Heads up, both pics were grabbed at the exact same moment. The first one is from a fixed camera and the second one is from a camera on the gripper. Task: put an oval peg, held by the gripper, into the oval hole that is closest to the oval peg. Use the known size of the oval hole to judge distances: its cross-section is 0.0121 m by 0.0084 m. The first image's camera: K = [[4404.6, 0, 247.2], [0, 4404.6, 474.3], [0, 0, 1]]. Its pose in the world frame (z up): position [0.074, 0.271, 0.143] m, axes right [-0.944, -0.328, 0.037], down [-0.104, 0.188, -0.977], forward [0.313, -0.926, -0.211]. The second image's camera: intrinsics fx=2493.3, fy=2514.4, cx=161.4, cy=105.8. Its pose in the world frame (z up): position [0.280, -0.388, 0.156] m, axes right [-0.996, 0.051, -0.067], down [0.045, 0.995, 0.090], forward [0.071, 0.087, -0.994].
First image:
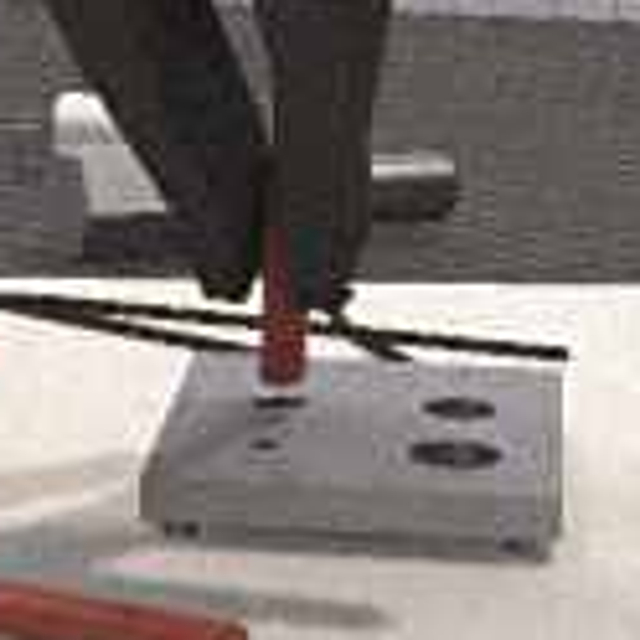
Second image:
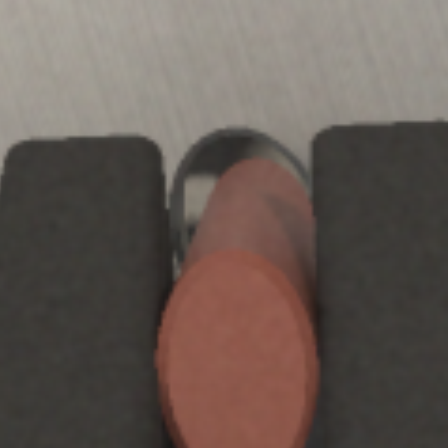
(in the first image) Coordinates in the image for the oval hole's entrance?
(278, 399)
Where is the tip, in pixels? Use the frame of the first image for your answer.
(282, 380)
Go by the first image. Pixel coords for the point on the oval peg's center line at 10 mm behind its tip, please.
(284, 317)
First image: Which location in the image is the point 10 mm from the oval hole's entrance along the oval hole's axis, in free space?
(281, 336)
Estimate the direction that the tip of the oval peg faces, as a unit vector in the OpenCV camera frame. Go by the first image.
[-0.04, 0.98, 0.21]
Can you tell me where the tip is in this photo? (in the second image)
(260, 250)
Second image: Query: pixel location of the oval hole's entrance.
(251, 235)
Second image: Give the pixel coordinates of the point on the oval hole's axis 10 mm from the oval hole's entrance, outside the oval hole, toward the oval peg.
(245, 261)
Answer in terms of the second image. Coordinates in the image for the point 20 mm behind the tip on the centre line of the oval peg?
(249, 309)
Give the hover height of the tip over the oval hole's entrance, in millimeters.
3.2
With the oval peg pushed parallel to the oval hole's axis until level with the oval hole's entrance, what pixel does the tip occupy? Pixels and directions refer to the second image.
(261, 242)
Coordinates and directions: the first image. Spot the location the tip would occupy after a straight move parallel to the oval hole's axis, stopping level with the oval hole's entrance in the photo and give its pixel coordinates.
(281, 400)
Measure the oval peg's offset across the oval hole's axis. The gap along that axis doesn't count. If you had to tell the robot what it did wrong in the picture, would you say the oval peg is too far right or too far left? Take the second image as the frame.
I'd say it's too far right.
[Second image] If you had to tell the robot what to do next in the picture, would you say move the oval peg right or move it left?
I'd say move it left.
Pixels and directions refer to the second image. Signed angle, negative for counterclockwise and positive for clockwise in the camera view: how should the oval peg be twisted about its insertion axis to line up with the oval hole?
-15°
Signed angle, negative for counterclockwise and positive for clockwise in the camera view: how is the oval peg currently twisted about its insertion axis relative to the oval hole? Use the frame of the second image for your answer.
15°
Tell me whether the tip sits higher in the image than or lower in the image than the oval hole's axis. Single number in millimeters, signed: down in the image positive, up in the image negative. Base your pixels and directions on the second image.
0.4
